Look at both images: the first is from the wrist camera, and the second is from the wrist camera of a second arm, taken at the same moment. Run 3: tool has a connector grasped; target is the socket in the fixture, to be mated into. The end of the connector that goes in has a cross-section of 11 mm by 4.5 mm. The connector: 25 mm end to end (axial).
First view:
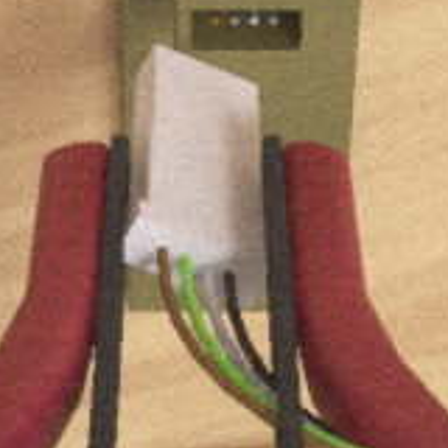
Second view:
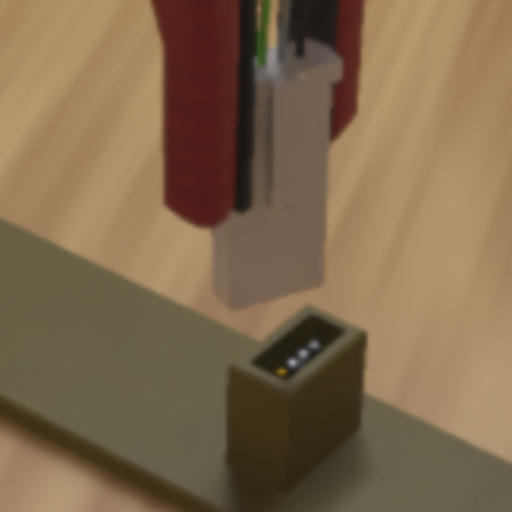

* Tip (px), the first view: (197, 80)
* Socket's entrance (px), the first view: (245, 29)
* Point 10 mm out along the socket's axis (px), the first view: (248, 89)
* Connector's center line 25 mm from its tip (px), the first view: (195, 259)
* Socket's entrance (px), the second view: (298, 346)
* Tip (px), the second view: (268, 289)
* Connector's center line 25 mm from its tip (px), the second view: (271, 66)
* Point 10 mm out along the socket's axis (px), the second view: (302, 267)
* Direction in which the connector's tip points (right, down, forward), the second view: [-0.06, 0.69, 0.72]
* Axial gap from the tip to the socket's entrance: 9.6 mm
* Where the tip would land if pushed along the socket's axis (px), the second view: (265, 365)
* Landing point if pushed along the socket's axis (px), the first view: (197, 22)
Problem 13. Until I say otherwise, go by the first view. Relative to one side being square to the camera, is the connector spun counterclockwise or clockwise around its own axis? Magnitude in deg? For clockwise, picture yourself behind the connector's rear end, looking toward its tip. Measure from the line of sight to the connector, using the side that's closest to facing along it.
Clockwise, 26°
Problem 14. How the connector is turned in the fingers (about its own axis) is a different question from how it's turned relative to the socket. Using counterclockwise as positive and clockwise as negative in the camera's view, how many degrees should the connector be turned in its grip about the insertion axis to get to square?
+26°
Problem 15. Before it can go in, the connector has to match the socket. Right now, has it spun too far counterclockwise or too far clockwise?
clockwise
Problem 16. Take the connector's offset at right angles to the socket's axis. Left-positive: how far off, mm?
4.9 mm
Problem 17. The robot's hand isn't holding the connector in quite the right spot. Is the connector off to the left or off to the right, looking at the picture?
It's off to the left.
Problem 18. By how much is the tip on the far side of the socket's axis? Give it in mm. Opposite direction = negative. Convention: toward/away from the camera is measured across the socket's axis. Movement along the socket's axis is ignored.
-1.0
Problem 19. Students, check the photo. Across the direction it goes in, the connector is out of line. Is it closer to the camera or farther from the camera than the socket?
Closer
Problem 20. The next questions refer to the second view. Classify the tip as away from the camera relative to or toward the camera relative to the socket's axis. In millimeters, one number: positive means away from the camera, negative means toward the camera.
-3.6
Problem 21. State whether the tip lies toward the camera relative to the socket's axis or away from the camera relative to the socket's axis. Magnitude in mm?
Toward, 3.6 mm
